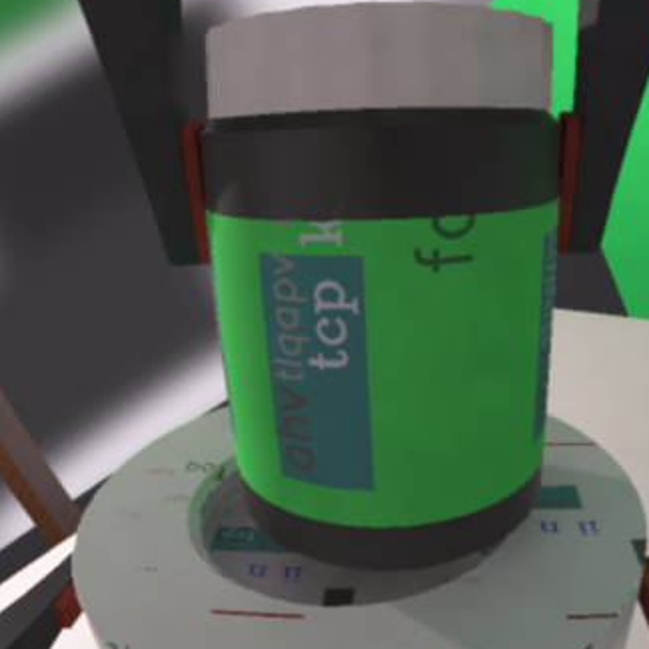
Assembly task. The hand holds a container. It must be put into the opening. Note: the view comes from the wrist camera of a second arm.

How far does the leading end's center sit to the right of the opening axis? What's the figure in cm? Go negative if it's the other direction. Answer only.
0.7
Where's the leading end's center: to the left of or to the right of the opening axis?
Right
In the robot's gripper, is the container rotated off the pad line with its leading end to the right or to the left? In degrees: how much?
0°
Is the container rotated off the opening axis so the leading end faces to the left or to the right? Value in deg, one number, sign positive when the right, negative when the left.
0
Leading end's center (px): (391, 485)
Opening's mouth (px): (350, 495)
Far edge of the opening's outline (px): (349, 425)
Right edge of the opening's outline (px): (502, 484)
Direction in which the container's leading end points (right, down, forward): [0.00, 0.90, 0.43]
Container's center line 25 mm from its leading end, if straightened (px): (386, 349)
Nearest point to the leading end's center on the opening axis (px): (349, 484)
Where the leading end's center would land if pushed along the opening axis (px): (392, 495)
